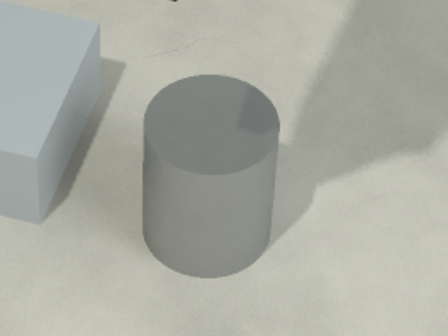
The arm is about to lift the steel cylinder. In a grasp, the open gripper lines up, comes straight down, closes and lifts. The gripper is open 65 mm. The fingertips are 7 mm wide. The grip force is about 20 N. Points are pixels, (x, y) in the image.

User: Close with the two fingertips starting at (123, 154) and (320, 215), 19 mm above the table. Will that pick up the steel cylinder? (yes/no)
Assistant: yes
